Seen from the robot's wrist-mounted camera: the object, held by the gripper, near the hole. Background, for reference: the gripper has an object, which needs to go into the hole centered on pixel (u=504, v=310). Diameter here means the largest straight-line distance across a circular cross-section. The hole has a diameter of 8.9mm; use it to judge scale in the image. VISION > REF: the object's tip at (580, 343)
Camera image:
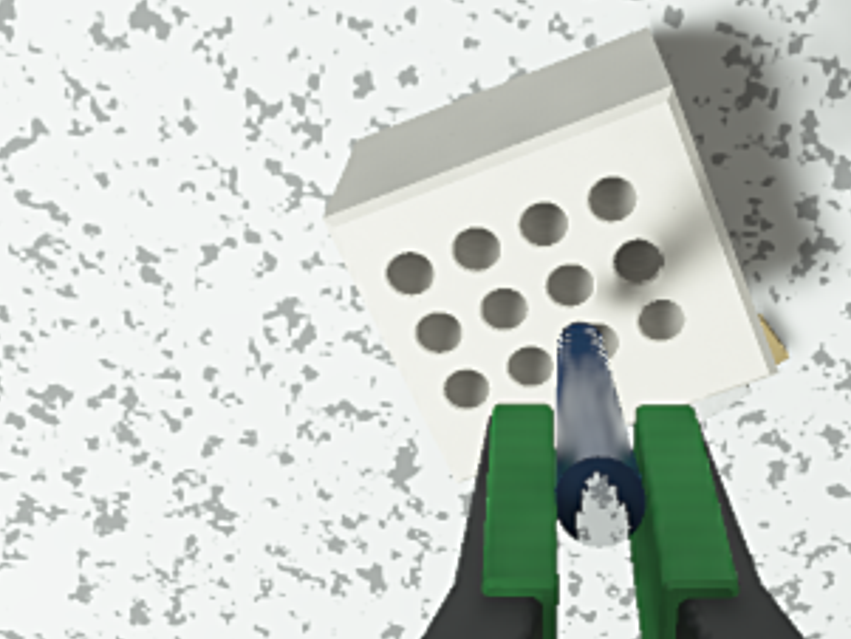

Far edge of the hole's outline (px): (505, 330)
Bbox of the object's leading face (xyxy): [559, 322, 600, 364]
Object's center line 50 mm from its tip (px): (586, 397)
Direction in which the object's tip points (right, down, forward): [0.02, 0.01, 1.00]
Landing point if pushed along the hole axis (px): (576, 298)
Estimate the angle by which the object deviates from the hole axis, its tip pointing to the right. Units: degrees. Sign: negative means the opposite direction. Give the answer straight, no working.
1
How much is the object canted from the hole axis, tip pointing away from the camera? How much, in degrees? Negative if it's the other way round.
21
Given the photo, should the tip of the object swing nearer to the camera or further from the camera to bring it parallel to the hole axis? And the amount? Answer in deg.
Nearer, 21°
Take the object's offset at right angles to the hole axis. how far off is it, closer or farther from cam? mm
closer, 2 mm
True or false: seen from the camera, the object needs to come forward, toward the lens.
False
